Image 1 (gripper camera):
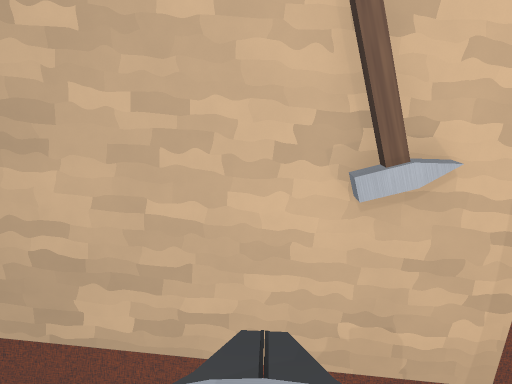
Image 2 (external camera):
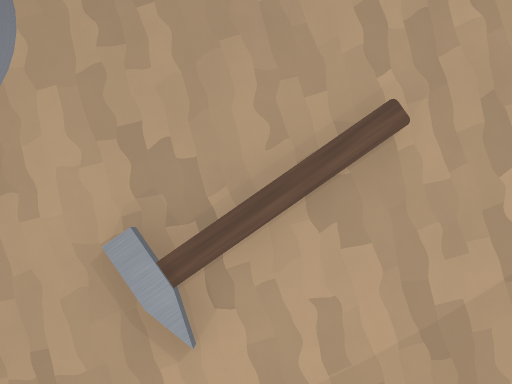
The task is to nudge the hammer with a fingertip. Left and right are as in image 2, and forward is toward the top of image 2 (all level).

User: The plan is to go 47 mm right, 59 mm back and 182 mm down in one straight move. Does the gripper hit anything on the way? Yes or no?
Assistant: No
